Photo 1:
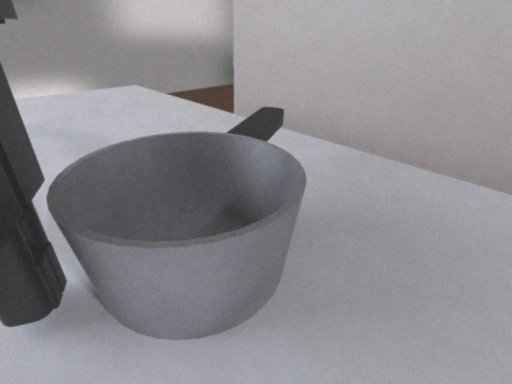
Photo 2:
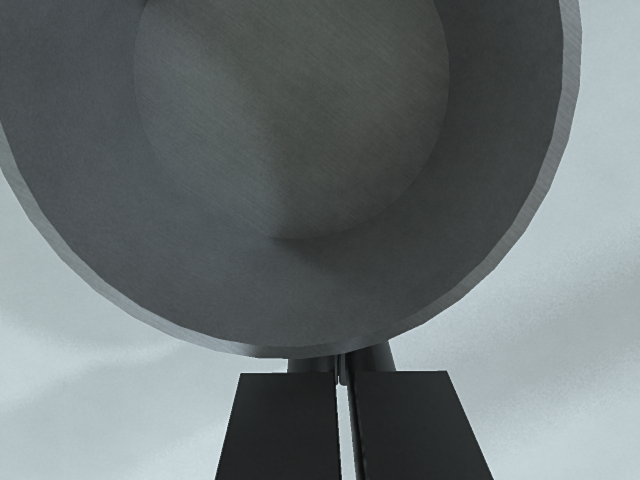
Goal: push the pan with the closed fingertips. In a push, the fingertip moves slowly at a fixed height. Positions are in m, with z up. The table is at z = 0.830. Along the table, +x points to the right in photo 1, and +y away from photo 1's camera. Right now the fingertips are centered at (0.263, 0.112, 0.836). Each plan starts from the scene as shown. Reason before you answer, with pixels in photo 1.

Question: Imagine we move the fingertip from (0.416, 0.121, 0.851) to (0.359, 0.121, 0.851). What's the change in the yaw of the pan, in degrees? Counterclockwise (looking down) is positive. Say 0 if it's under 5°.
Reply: Center of mass: (198, 220)
Path: (354, 269) to (237, 268)
Looking along the push, its line passes 0.035 m left of the center of mass.
Pushing on the left turns it clockwise.
Answer: -17

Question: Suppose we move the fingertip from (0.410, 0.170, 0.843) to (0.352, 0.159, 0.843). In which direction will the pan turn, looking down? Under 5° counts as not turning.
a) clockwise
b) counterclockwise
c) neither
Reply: Center of mass: (198, 220)
Path: (320, 223) to (229, 232)
The line of the push goes through the center of mass.
That leaves almost no lever to turn it.
Answer: c

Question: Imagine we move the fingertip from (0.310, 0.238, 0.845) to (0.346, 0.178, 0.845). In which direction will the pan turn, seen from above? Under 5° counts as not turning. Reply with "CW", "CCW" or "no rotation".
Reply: Center of mass: (198, 220)
Path: (187, 170) to (222, 212)
Looking along the push, its line passes 0.021 m left of the center of mass.
Pushing on the left turns it clockwise.
Answer: CW
